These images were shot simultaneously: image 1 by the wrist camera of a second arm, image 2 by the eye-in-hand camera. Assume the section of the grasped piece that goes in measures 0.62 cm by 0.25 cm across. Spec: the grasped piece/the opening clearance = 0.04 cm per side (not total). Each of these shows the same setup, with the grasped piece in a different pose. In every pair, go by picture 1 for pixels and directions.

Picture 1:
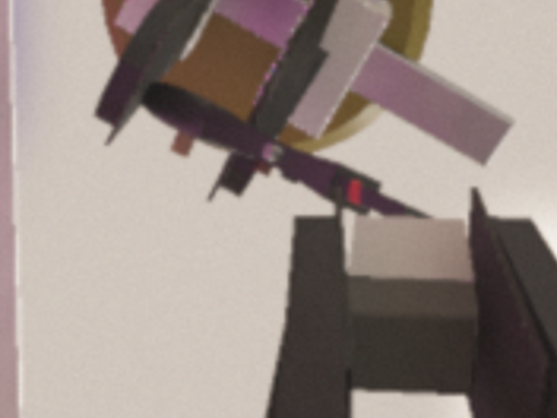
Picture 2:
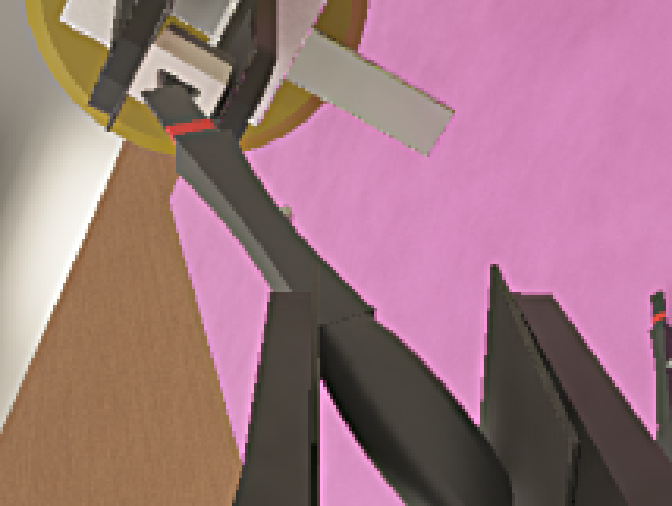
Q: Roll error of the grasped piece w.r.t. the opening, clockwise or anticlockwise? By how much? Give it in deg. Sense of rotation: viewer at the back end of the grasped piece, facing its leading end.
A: anticlockwise, 29°
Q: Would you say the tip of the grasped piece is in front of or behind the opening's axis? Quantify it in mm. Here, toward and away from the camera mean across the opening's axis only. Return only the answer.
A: in front, 0.1 mm
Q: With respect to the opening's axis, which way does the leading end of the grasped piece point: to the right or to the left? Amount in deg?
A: right, 34°
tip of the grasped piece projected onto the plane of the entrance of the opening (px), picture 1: (421, 251)

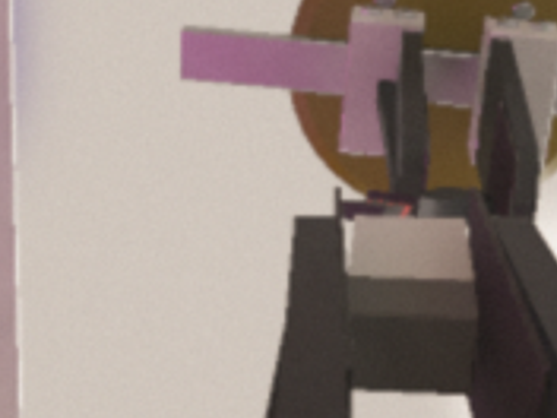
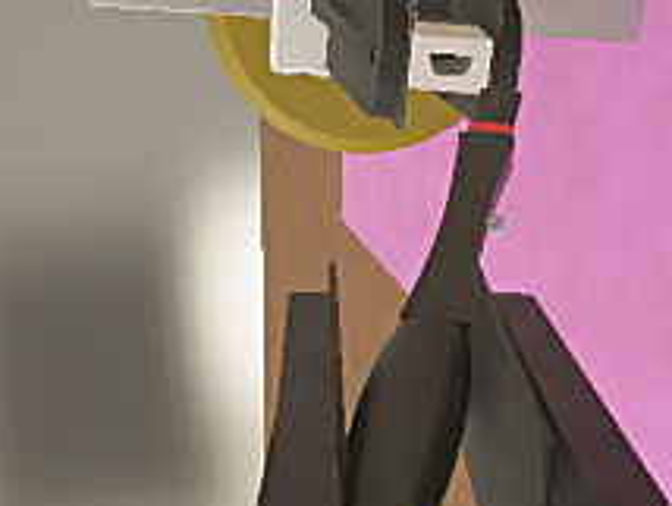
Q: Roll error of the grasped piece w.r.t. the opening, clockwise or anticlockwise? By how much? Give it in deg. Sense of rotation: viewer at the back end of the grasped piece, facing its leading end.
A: anticlockwise, 4°
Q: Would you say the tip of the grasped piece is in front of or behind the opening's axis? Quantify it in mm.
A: behind, 1.6 mm
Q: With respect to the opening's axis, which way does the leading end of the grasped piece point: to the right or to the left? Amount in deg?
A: left, 14°
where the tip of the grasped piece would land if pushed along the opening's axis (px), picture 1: (357, 263)
